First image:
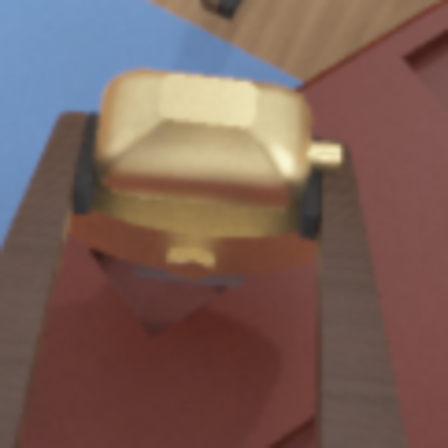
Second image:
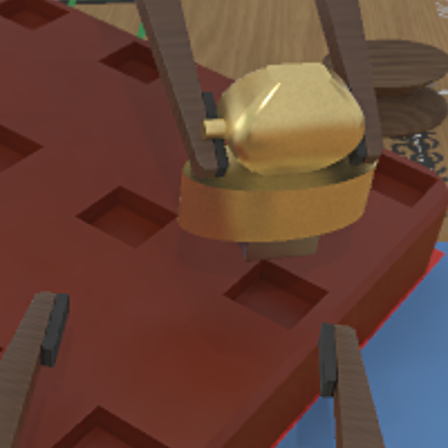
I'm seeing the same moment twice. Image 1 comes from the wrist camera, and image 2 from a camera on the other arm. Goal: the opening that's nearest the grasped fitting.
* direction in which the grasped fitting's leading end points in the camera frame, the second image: [-0.12, 0.71, 0.70]
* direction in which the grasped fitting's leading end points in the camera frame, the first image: [-0.08, 0.46, 0.89]
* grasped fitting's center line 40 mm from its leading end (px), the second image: (299, 73)
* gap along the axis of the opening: 0.016 m
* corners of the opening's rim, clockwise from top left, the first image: (88, 250), (181, 192), (245, 277), (150, 338)
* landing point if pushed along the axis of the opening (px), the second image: (257, 291)
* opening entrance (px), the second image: (276, 293)
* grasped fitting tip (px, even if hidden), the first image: (193, 235)
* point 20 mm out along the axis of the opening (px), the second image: (292, 222)
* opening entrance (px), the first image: (166, 263)
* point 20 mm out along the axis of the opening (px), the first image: (165, 212)
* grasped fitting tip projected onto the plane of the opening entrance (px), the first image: (192, 274)

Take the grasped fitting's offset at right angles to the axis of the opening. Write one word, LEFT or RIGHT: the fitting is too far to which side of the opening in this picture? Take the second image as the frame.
LEFT

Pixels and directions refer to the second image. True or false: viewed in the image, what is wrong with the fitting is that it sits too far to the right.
False
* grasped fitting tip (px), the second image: (268, 235)
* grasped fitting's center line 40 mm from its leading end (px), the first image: (208, 101)
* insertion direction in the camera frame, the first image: [-0.04, 0.44, 0.90]
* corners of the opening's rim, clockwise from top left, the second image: (222, 294), (263, 258), (328, 291), (290, 330)

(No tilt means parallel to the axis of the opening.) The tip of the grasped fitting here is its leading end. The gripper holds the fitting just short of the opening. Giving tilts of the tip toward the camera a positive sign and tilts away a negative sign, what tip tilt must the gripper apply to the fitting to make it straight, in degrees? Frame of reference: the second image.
+3°

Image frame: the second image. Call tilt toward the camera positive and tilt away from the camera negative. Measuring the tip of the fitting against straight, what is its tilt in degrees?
-3°
